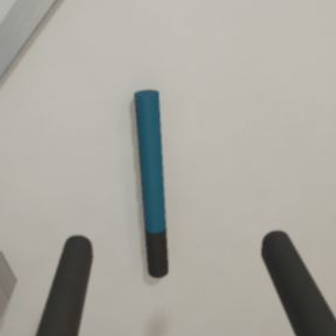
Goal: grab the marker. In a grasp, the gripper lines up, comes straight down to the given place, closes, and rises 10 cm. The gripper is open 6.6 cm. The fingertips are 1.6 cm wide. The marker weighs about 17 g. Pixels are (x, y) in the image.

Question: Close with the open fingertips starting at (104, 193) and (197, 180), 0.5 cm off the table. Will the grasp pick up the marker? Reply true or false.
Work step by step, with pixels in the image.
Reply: Way in: clear.
The fingers overlap it by 1.1 cm from their tips.
Width at the pads: 1.6 cm
Once gripped, the pads press on it about 5° from head-on.
Weight: about 17 g
Center of mass: (152, 190), 0.1 cm horizontally from the middle of where it's gripped
The pads can hold that.
Answer: true
